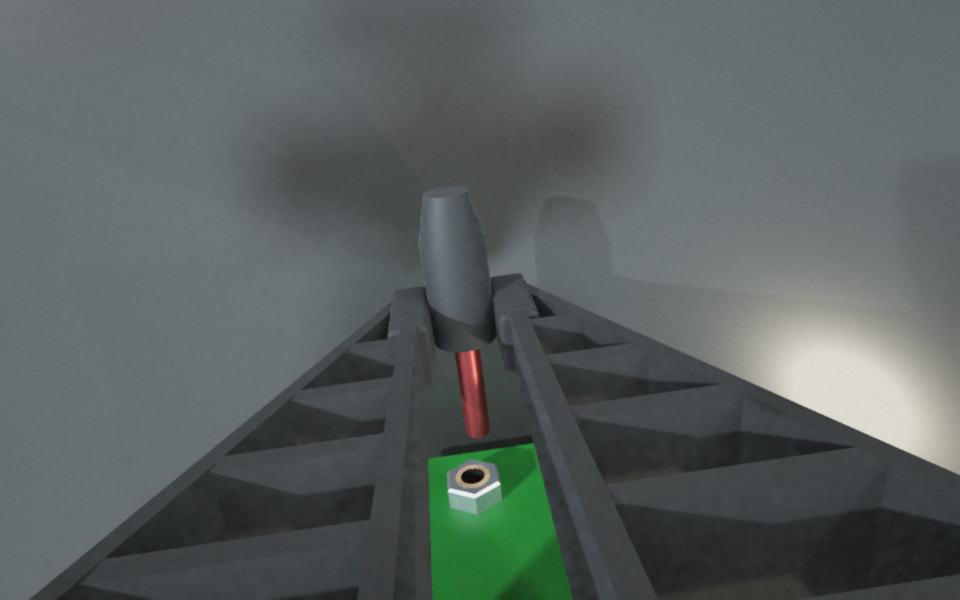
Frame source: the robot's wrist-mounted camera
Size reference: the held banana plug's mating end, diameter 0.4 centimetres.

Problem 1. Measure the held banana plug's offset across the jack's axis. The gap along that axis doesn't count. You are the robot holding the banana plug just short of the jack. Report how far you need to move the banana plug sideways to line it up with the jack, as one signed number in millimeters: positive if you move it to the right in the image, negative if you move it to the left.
-2 mm
